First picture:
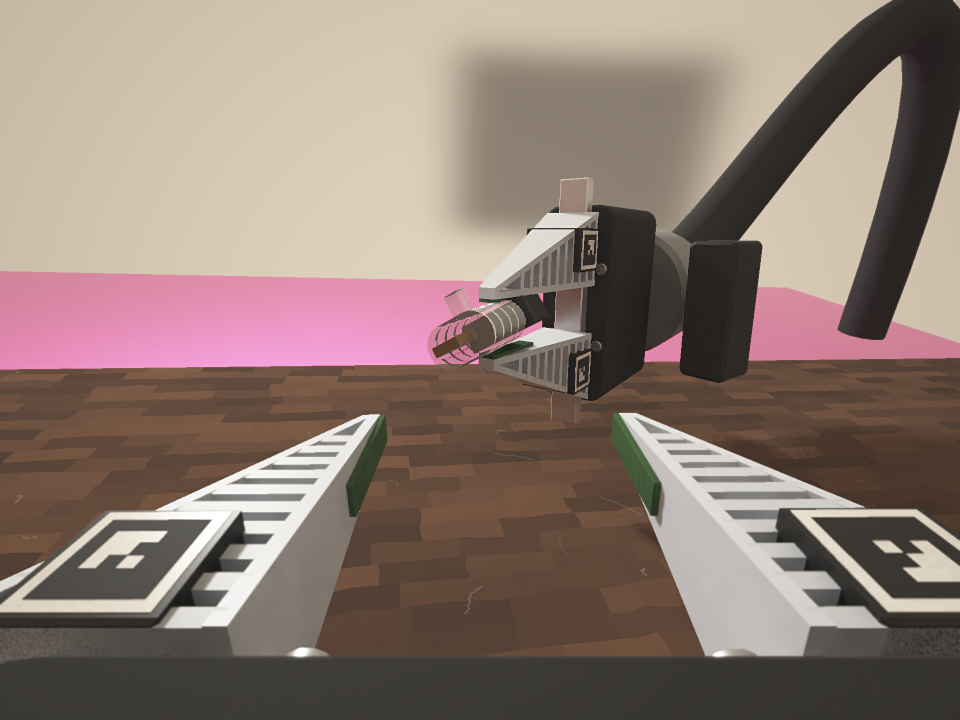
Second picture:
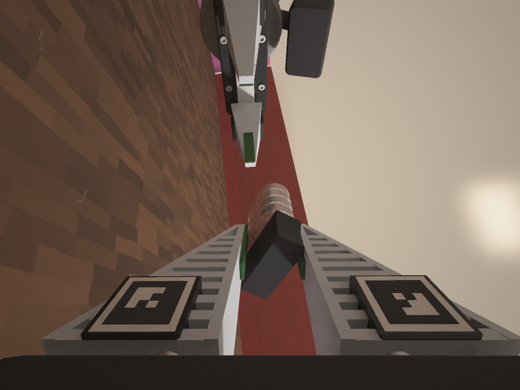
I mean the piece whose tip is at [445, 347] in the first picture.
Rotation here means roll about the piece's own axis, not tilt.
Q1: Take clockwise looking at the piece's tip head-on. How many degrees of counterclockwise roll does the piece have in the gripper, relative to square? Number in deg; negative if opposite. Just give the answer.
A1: 30
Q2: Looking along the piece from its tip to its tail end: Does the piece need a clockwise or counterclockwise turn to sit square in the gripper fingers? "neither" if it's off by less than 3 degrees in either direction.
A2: clockwise
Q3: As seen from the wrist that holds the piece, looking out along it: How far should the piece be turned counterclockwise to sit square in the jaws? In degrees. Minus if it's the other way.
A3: 30
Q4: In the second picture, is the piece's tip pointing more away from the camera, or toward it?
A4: away
